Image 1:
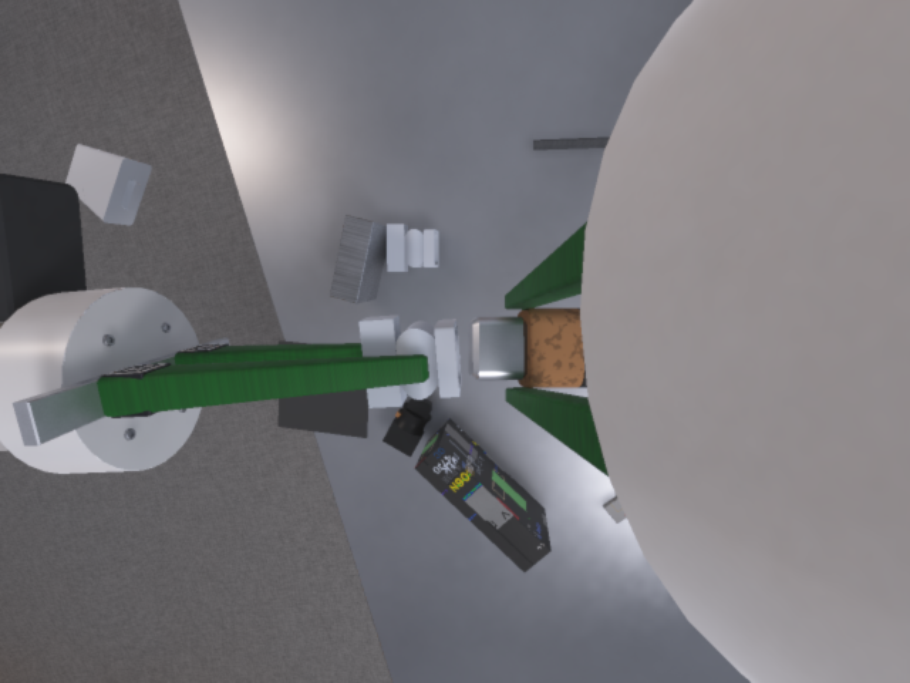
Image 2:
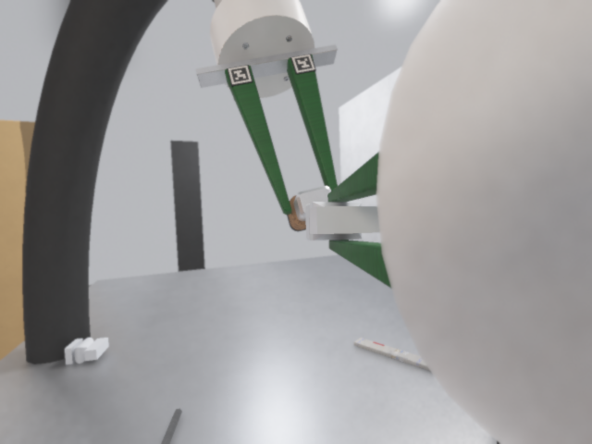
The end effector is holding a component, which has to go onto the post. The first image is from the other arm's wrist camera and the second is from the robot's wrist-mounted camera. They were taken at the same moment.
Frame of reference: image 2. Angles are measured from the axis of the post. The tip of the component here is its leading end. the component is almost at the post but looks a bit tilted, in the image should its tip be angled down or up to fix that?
its tip should be angled down.
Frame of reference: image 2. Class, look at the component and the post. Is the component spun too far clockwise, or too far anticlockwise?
clockwise
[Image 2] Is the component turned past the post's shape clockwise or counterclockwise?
clockwise
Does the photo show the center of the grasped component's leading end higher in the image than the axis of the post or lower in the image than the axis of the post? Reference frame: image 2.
Lower
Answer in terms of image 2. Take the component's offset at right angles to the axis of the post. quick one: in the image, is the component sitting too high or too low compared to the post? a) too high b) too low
b
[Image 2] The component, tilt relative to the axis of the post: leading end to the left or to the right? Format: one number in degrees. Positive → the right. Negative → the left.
-5
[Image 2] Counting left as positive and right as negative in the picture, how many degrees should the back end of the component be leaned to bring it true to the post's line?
5°
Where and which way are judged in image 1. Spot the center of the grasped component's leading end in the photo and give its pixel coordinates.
[458, 356]
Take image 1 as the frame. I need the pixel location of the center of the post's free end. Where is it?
[470, 348]
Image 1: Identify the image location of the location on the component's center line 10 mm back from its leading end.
[434, 357]
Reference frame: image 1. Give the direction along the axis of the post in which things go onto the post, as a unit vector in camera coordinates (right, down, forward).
[1.00, -0.01, 0.07]
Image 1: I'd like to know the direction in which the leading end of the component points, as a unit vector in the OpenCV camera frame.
[0.99, -0.06, -0.09]
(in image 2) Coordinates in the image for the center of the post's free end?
[316, 200]
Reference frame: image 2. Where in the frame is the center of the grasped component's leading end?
[328, 221]
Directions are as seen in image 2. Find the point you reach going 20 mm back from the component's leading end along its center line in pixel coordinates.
[339, 220]
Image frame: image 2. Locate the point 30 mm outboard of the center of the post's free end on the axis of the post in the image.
[326, 187]
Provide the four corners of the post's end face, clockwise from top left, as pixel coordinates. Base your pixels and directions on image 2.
[298, 194], [328, 187], [333, 206], [304, 213]
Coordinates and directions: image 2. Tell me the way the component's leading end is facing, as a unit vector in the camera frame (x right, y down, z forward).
[-0.18, 0.02, 0.98]
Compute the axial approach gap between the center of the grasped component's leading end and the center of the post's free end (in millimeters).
3
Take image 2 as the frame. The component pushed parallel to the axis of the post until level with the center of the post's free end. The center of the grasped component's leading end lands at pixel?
[327, 222]
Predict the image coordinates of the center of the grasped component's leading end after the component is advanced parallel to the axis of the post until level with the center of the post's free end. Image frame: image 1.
[465, 356]
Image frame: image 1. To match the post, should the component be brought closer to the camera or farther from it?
Closer
